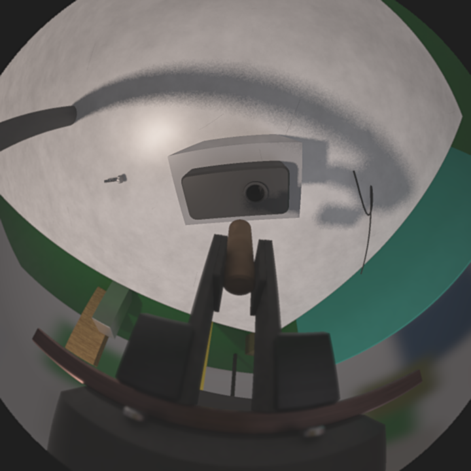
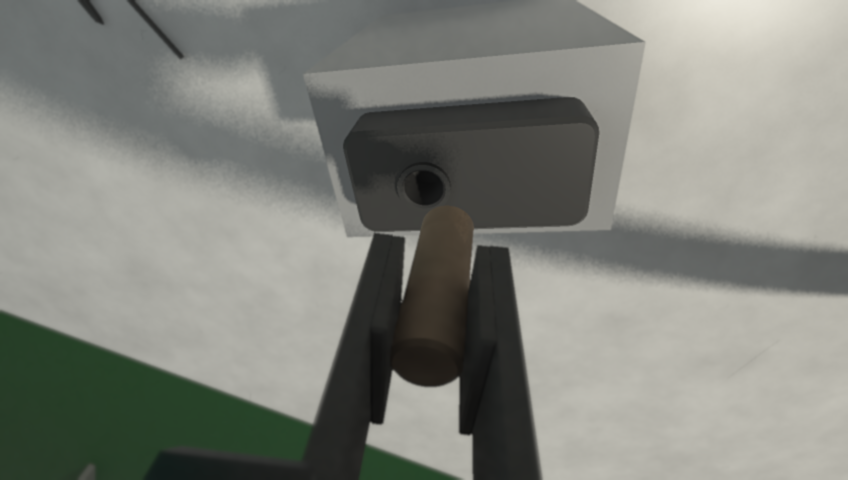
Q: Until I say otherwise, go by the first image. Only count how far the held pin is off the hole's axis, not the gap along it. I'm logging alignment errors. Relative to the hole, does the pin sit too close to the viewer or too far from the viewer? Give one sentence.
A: It sits too far from the viewer.

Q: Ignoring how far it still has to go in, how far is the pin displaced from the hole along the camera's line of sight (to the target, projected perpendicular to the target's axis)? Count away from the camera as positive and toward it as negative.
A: +7 mm

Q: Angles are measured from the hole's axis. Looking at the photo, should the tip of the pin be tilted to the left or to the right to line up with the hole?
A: To the right.

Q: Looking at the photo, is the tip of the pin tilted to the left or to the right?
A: To the left.

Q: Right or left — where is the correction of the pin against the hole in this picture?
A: Right

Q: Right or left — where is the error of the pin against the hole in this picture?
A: Left

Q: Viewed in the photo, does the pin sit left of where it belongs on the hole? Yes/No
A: Yes
